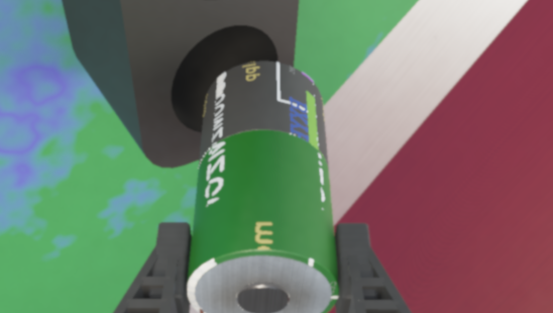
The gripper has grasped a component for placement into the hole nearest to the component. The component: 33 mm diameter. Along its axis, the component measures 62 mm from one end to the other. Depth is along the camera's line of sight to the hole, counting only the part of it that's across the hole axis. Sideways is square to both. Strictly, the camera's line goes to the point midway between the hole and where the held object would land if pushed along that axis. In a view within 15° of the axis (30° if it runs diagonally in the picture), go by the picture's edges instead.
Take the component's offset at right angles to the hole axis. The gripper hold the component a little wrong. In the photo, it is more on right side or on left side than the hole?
Right side

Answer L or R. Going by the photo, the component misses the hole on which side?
R

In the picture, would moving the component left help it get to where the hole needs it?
Yes

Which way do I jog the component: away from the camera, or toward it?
toward

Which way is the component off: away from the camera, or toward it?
away

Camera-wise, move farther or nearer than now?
Nearer

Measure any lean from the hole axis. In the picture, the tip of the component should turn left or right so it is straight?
left

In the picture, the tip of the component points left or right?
right
